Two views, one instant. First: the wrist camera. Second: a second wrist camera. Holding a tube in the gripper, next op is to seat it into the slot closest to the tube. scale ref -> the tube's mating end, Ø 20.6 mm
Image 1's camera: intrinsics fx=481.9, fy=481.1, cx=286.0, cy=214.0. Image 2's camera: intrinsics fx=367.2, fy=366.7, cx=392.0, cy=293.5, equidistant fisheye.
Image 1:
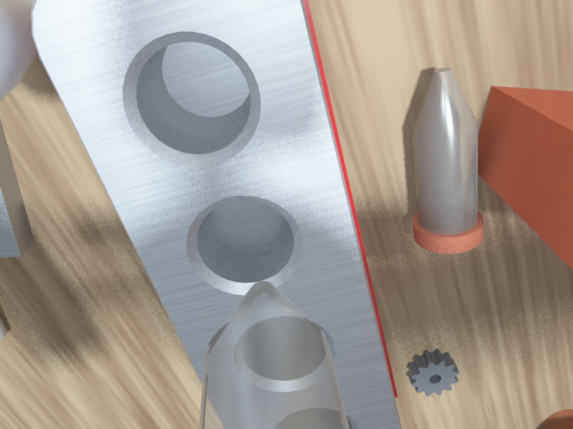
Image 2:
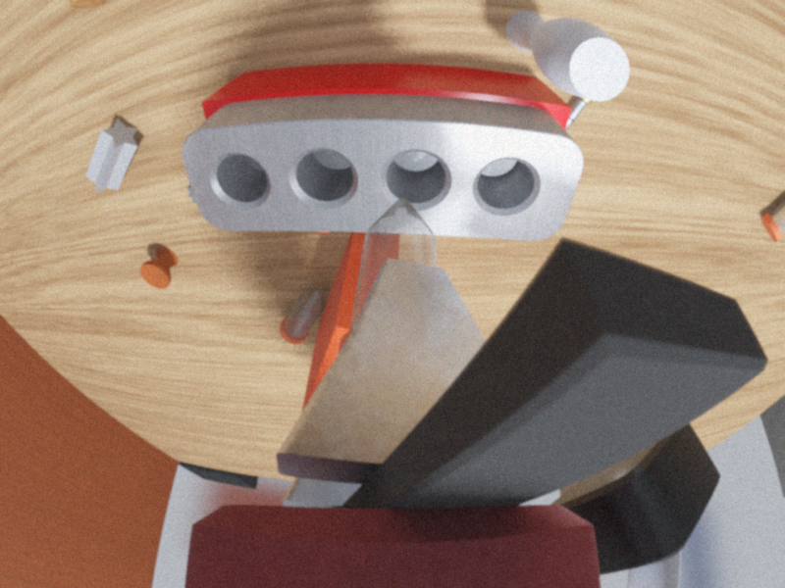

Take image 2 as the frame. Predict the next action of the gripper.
Tilt the tube's tail end 2.9 degrees closer to the camera, pivoting on its tip. Shift the tube 4.2 mm right and 2.7 mm closer to the camera. Then slide it straight in.

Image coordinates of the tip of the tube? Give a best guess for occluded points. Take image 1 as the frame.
x=262, y=291

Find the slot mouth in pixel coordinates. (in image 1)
x=245, y=248

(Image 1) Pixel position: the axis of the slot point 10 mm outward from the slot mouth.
x=243, y=275

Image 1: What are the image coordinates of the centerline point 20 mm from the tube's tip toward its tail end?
x=268, y=366

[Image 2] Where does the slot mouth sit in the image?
x=415, y=181

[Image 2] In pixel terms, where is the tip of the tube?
x=402, y=204

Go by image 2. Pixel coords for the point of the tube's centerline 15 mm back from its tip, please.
x=400, y=235

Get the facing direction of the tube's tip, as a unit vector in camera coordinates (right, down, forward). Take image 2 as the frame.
[0.06, -0.77, 0.63]

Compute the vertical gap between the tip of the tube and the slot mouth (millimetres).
11.0

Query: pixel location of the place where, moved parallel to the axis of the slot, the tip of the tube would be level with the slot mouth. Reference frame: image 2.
x=403, y=187

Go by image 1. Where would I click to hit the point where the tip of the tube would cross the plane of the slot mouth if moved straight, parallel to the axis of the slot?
x=263, y=260

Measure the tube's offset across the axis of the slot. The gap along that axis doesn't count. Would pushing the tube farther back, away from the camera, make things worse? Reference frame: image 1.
Yes

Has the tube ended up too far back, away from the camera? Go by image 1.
Yes

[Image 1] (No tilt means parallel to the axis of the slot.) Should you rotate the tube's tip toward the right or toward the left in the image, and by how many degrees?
Toward the right, 3.0°

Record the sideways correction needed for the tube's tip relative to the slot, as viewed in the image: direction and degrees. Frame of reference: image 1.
Right, 3.0°
